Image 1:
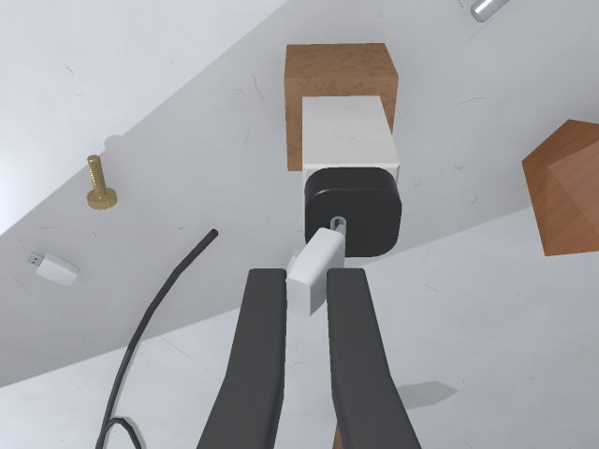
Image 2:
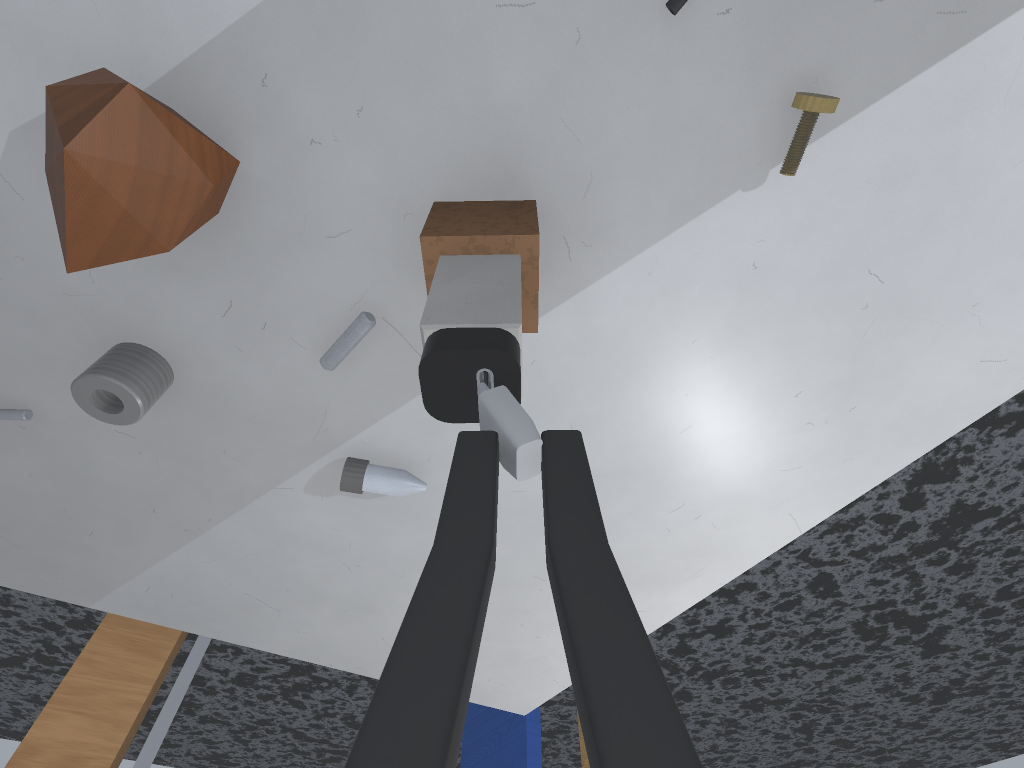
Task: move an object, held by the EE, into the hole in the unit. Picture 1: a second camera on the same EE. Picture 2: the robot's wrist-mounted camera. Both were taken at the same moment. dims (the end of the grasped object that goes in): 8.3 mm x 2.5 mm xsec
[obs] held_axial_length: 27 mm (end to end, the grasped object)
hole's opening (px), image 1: (337, 230)
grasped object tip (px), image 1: (341, 235)
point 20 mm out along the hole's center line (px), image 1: (342, 279)
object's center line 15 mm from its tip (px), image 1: (319, 267)
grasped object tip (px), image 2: (481, 394)
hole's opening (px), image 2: (485, 384)
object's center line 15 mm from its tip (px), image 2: (506, 428)
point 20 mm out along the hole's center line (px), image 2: (481, 434)
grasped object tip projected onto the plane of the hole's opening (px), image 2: (482, 386)
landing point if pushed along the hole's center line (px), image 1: (340, 228)
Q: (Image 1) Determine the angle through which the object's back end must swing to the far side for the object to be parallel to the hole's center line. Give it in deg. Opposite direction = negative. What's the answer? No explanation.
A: +4
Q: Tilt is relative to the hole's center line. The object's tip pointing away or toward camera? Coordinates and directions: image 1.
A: away
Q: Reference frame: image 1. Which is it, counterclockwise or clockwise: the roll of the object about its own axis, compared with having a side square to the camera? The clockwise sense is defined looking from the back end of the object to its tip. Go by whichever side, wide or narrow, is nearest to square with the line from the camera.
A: counterclockwise
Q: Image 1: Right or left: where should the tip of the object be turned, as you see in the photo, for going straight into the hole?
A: left
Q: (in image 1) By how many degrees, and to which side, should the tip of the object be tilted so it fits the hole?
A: 26° to the left
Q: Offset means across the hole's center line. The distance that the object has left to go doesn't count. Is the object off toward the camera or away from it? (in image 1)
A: toward
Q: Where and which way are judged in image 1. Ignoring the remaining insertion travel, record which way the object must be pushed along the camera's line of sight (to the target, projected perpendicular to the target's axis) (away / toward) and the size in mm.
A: Away, 1 mm
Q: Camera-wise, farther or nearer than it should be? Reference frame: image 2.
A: Farther
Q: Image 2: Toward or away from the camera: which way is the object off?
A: Away from the camera
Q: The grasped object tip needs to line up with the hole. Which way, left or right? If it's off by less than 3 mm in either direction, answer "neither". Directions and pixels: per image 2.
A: neither
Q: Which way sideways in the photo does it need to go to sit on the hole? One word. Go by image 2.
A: right
